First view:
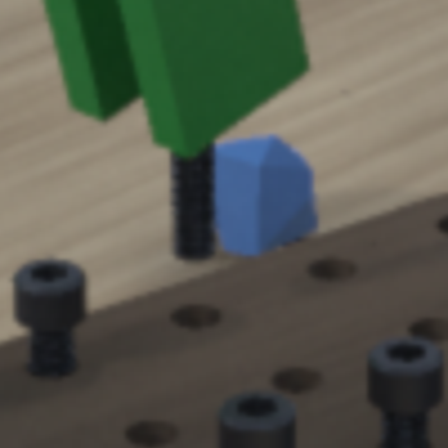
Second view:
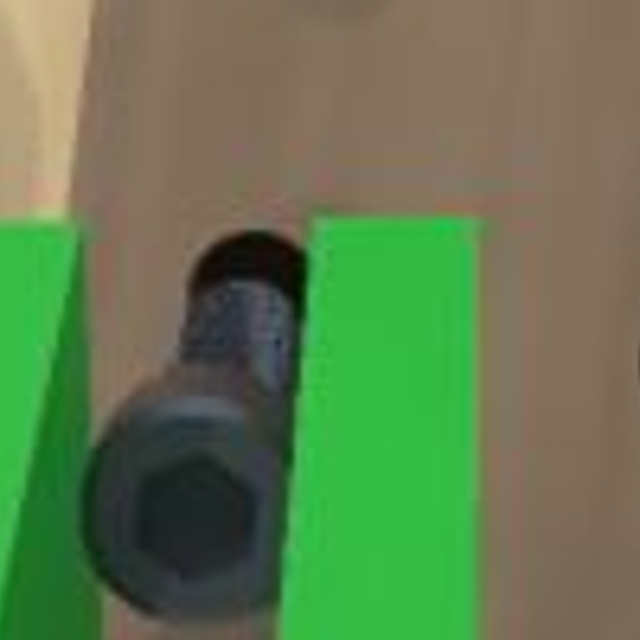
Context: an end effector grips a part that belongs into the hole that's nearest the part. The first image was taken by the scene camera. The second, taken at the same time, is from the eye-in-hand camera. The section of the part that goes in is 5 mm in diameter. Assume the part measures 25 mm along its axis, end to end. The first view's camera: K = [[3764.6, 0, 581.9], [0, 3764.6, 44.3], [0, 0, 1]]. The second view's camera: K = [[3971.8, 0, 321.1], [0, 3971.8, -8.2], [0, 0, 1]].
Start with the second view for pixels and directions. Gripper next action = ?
It's lined up and straight, so push it straight in.
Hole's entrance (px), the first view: [196, 316]
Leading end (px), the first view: [194, 252]
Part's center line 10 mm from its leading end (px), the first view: [192, 169]
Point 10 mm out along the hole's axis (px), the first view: [194, 234]
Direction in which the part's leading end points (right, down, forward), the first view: [-0.02, 0.92, 0.40]
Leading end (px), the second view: [243, 341]
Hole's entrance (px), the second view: [255, 298]
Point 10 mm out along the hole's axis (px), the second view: [240, 354]
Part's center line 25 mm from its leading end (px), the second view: [196, 515]
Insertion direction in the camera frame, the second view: [0.04, -0.13, 0.99]
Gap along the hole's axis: 0.0078 m
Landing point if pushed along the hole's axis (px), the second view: [255, 298]
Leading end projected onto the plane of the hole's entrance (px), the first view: [196, 316]

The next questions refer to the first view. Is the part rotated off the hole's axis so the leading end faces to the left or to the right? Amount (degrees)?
0 degrees
